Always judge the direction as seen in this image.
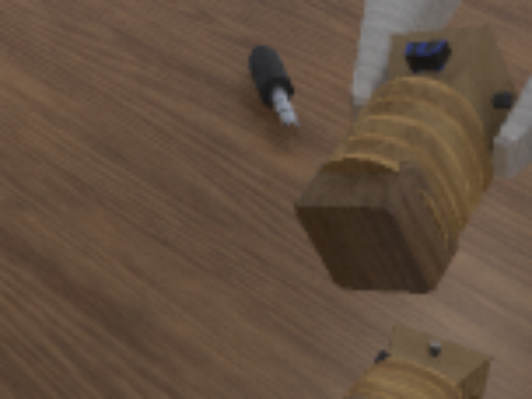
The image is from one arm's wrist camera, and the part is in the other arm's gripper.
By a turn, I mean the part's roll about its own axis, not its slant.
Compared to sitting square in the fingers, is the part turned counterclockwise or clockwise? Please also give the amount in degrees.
Counterclockwise, 22°
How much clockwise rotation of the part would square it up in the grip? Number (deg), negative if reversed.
22
